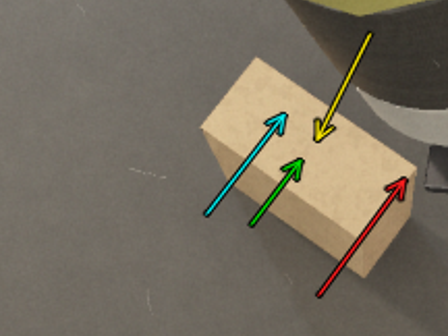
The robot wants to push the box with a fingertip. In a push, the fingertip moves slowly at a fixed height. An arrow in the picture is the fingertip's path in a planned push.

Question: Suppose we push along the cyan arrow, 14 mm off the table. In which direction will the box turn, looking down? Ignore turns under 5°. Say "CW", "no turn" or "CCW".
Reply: CW
